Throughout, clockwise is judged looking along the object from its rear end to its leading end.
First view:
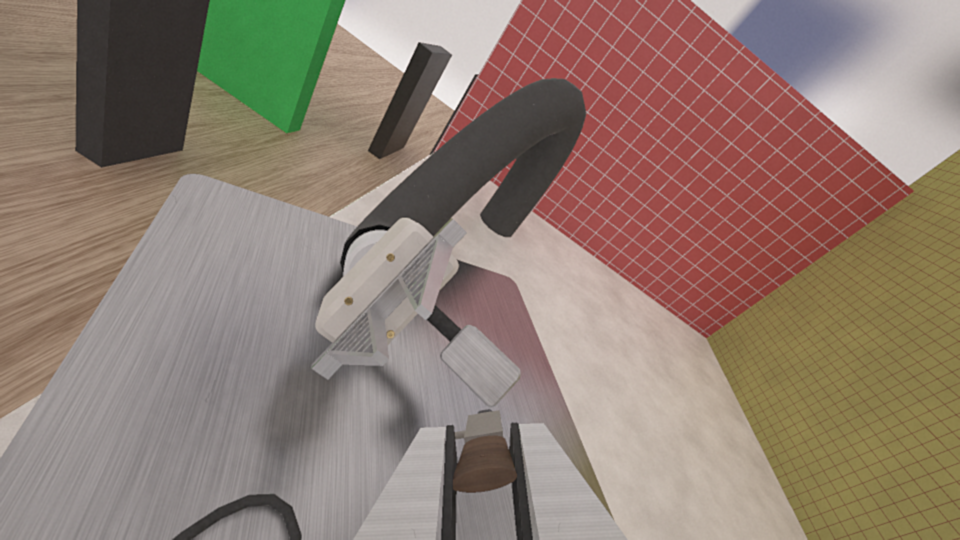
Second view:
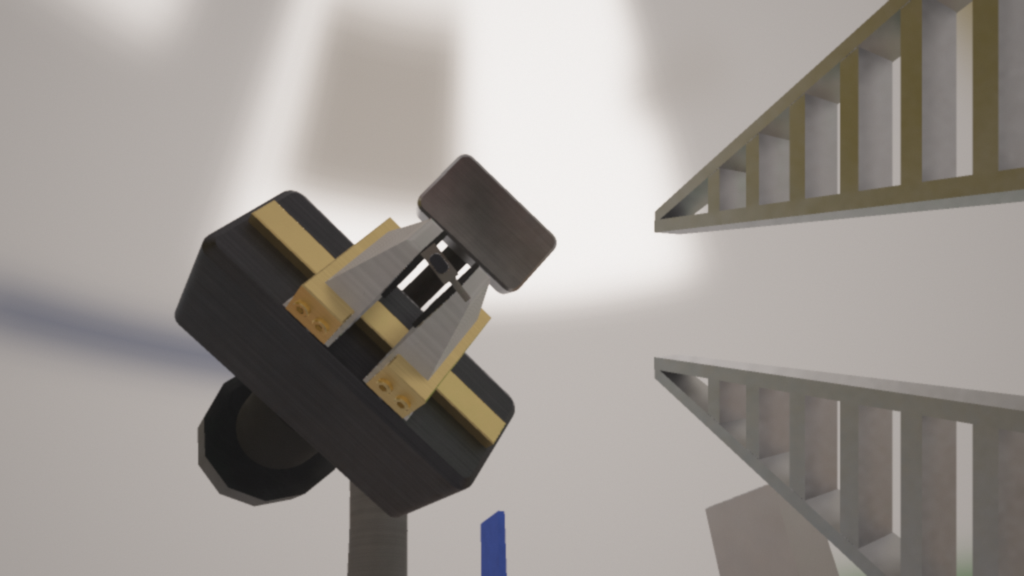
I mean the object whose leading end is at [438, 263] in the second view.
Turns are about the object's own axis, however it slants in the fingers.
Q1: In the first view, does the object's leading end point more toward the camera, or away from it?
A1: Away
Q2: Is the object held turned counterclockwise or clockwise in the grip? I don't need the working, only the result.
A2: Counterclockwise
